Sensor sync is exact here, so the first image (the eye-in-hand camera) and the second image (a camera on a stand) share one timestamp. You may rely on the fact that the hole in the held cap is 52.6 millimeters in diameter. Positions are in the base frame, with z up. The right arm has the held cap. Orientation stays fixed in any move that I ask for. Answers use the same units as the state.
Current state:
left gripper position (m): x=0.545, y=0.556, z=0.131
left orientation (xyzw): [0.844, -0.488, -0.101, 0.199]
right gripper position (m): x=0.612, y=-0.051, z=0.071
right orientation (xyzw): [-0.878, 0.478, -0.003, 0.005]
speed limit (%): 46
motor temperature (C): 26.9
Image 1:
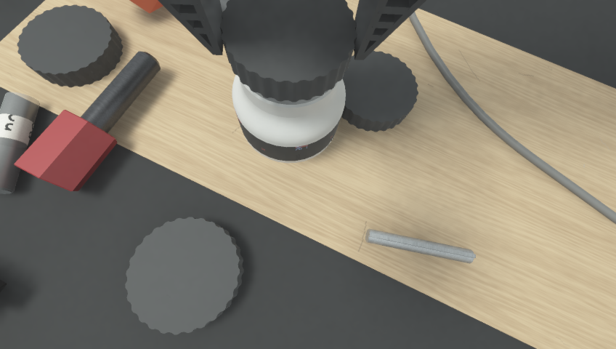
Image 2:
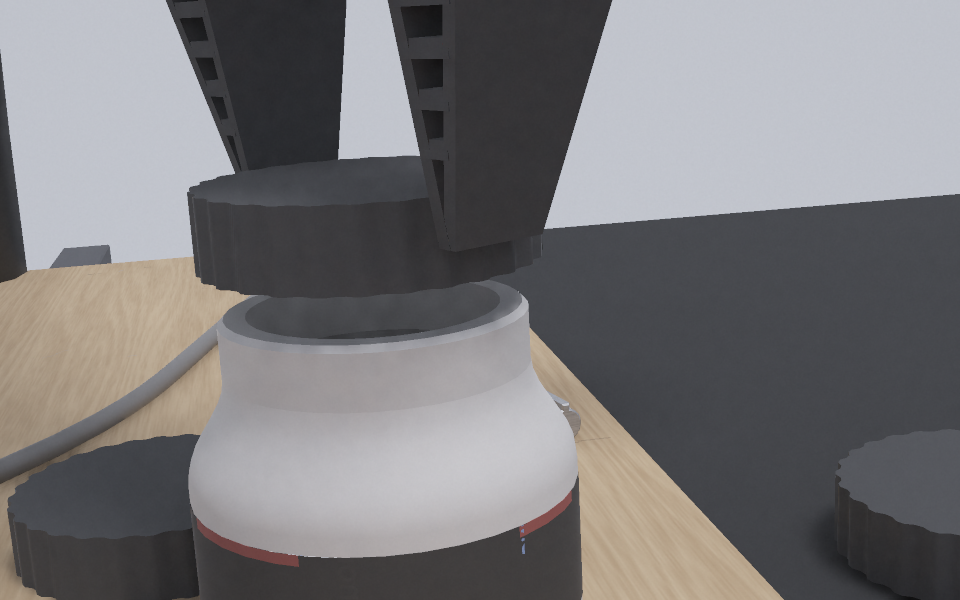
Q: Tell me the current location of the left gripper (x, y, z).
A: x=0.545, y=0.556, z=0.131

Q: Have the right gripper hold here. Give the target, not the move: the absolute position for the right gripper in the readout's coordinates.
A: x=0.612, y=-0.051, z=0.071

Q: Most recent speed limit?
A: 46%

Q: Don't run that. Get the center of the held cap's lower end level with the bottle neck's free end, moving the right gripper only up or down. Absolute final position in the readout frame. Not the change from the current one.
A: x=0.612, y=-0.051, z=0.063
